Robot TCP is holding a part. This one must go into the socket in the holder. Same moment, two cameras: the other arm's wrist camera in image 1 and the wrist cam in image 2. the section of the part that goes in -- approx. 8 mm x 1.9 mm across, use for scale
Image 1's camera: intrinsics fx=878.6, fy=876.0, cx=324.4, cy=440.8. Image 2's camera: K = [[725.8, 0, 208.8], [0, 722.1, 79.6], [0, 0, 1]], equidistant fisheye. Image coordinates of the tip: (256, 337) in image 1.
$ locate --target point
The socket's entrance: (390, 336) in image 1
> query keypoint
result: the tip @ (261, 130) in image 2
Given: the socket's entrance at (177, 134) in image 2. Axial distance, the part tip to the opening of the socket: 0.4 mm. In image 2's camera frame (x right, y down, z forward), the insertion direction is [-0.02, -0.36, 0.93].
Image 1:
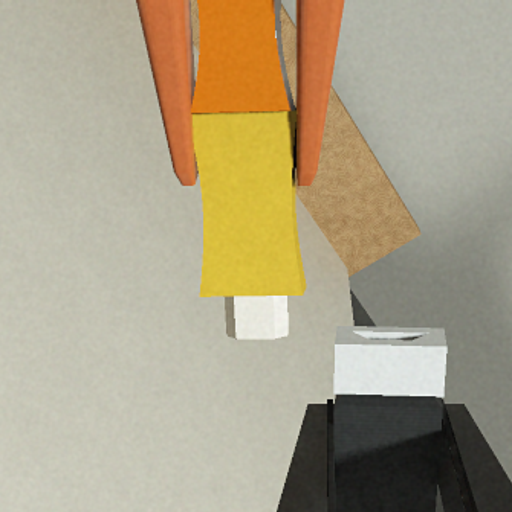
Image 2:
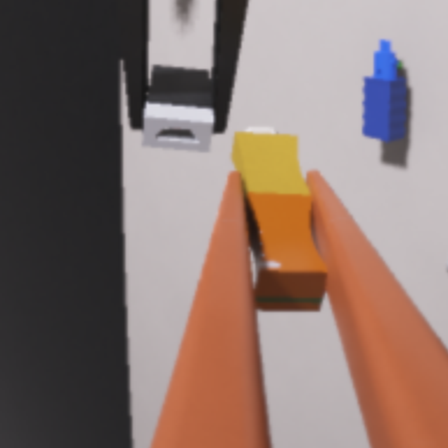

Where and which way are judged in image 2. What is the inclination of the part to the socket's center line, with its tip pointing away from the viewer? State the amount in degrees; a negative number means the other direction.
-8

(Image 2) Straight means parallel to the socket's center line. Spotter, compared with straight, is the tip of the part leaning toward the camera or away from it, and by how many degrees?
Toward the camera, 8°

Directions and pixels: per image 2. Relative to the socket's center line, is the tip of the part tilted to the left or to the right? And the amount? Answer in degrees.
0°
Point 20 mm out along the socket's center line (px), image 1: (396, 176)
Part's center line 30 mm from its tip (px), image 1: (244, 83)
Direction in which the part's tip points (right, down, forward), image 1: [0.02, 0.94, 0.33]
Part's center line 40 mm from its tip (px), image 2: (285, 265)
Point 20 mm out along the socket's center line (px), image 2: (175, 182)
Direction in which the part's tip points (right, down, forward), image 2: [-0.04, -0.48, 0.87]
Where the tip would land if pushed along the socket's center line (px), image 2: (261, 129)
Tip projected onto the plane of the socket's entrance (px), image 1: (256, 340)

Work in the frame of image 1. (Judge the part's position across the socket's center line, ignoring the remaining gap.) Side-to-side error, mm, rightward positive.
-17.1 mm

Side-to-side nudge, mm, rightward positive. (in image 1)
17.1 mm
